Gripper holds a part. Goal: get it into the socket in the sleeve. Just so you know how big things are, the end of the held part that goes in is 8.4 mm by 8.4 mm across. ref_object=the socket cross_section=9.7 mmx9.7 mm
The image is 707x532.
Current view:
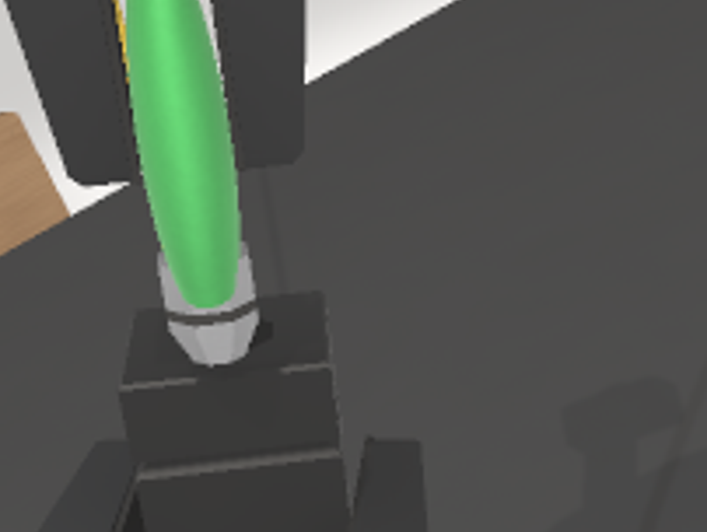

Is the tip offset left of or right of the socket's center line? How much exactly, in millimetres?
left, 1.0 mm
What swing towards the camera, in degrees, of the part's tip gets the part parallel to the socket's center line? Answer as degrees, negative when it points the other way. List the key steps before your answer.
If it were straight, the part would be seen about 67° from end-on
It's seen about 67° from end-on
Its tail end leans 67 - 67 = 0°
Answer: 0
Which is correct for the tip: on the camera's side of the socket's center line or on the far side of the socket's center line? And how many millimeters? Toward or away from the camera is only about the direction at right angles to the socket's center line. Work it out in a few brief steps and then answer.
Tip at [219, 354], socket at [226, 335]
Gap along the axis ≈ 2.4 mm
Pushed straight in, it lands at [223, 375]
Its miss has a component of 39.9 px towards the camera
Scale that way ≈ 3.8 px/mm
Offset = 39.9 / 3.8 = 10.5 mm
Answer: camera's side, 10.5 mm
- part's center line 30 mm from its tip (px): [170, 51]
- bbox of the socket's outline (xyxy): [179, 316, 273, 354]
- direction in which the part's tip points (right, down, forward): [0.04, 0.89, 0.46]
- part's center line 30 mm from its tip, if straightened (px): [170, 51]
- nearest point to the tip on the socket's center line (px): [223, 314]
